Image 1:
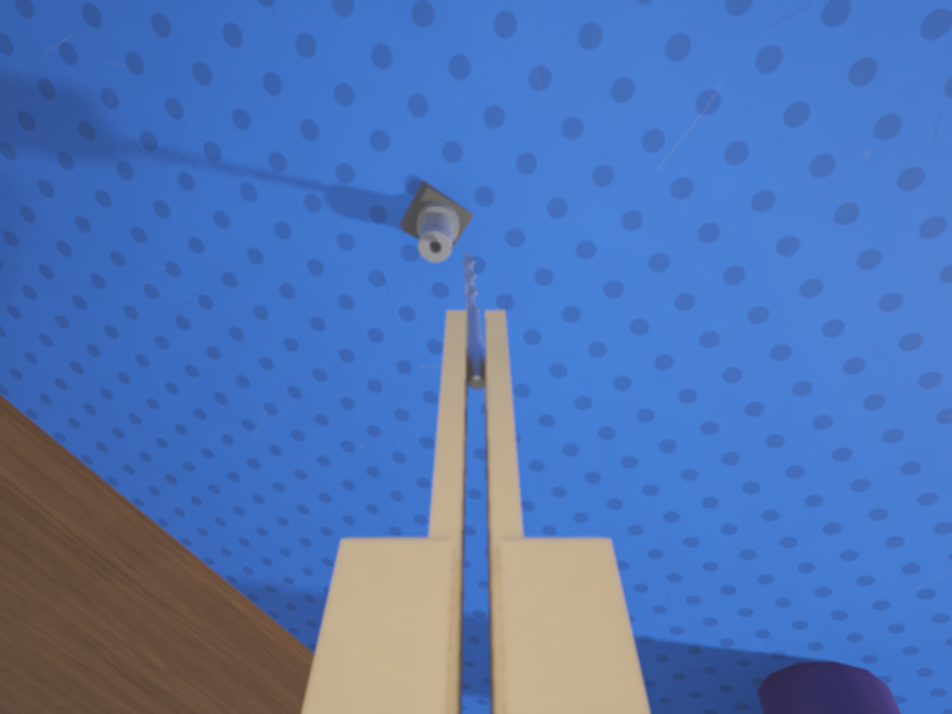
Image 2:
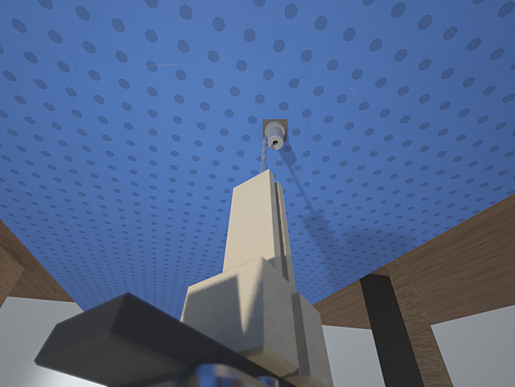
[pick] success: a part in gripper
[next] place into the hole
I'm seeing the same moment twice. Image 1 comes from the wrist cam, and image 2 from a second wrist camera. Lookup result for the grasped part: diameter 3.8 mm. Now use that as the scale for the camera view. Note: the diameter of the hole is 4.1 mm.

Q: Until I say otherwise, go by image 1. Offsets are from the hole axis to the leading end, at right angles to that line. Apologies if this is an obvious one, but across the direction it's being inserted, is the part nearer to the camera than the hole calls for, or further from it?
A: nearer
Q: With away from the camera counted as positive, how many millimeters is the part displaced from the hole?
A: -2.7 mm
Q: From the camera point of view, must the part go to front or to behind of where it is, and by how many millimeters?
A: To behind, 2.7 mm
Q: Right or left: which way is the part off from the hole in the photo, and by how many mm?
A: Right, 11.2 mm
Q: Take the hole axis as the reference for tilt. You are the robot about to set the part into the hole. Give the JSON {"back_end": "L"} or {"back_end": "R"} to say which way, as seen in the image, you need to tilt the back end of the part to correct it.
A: {"back_end": "L"}
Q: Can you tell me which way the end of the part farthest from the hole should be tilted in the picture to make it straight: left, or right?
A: Left
